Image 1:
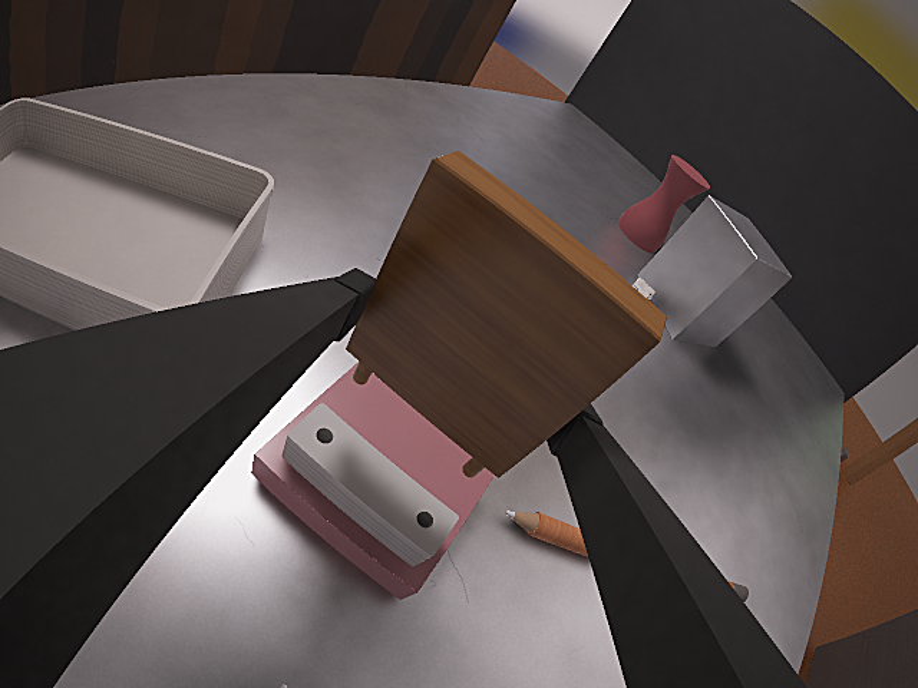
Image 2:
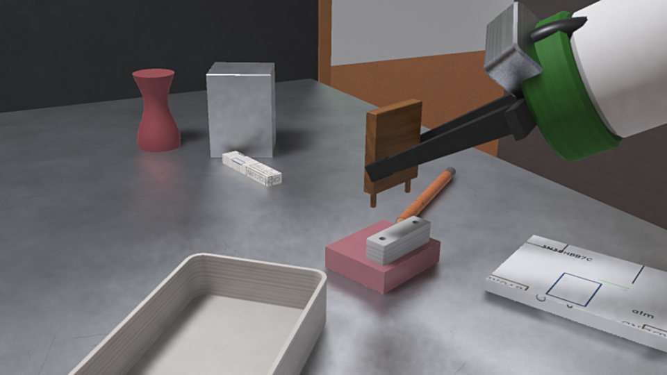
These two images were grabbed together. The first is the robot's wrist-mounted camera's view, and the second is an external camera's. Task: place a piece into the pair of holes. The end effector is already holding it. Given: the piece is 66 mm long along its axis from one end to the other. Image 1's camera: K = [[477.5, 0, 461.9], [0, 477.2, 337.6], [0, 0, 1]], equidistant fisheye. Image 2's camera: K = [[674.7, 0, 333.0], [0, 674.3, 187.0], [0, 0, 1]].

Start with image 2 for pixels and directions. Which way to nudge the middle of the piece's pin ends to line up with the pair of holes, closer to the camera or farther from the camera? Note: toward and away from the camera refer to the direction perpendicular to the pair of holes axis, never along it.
Closer
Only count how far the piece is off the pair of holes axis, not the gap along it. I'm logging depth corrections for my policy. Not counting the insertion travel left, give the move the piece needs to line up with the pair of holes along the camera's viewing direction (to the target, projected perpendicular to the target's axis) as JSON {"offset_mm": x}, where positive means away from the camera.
{"offset_mm": -4.5}
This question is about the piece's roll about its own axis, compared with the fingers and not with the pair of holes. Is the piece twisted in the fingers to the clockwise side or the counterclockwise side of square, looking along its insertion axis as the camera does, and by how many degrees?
the clockwise side, 16 degrees
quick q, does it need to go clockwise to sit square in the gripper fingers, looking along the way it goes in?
no
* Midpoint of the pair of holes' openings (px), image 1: [374, 478]
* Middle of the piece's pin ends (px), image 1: [413, 425]
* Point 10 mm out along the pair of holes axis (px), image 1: [384, 464]
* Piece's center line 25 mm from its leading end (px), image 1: [453, 372]
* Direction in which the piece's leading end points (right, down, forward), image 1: [-0.43, 0.60, 0.68]
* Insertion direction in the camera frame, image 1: [-0.43, 0.60, 0.68]
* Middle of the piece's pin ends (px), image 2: [390, 199]
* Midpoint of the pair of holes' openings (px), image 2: [399, 230]
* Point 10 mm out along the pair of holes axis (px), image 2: [400, 216]
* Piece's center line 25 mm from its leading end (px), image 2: [392, 165]
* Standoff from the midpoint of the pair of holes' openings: 20.6 mm
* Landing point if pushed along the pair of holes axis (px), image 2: [389, 226]
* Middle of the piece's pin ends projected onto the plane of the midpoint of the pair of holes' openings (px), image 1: [388, 457]
